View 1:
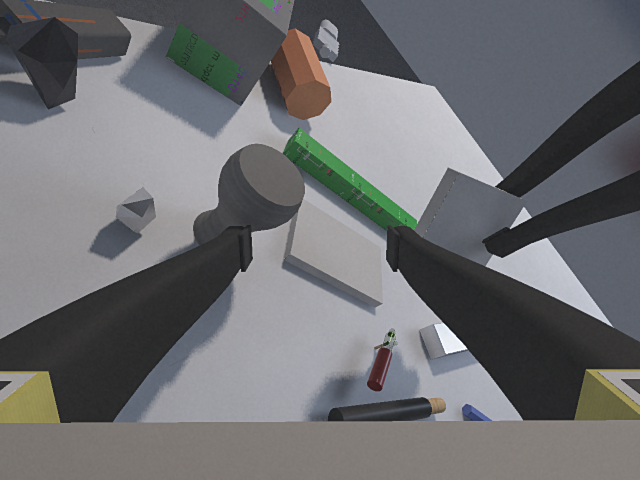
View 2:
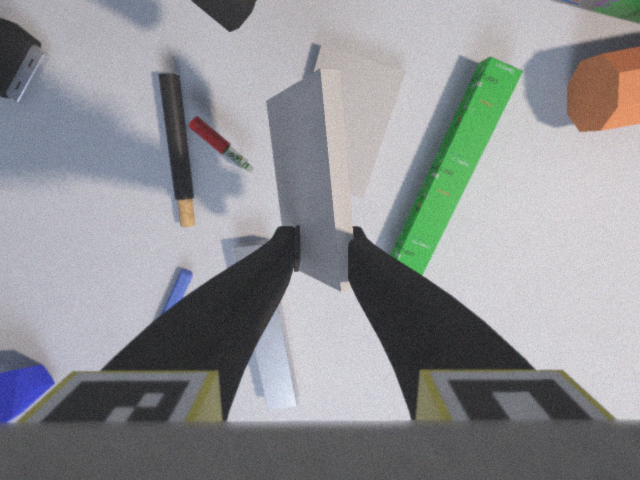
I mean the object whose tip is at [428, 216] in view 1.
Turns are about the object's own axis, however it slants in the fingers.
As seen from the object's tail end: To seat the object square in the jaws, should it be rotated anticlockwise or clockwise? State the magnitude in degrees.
29° anticlockwise
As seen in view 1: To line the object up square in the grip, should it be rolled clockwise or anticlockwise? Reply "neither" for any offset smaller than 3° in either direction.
Clockwise
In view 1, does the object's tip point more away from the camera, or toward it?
Toward
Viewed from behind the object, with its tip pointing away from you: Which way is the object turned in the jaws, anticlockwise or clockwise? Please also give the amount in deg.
29° clockwise
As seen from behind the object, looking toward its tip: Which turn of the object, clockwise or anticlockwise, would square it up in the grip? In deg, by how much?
29° anticlockwise
